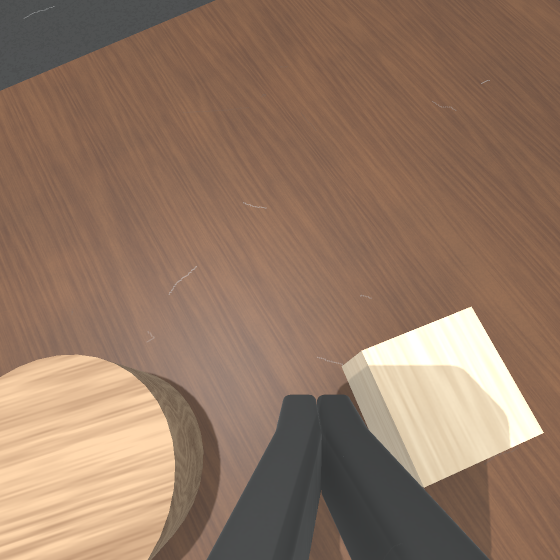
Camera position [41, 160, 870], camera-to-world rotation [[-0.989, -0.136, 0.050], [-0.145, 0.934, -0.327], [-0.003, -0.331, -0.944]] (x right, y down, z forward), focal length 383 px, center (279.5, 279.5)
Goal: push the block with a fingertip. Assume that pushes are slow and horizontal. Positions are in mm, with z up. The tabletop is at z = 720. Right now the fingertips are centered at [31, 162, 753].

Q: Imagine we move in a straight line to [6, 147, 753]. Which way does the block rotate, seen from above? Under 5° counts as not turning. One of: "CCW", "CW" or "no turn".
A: CW

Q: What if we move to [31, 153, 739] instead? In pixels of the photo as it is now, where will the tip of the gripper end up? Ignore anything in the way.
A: [315, 397]

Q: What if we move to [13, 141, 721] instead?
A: [361, 373]
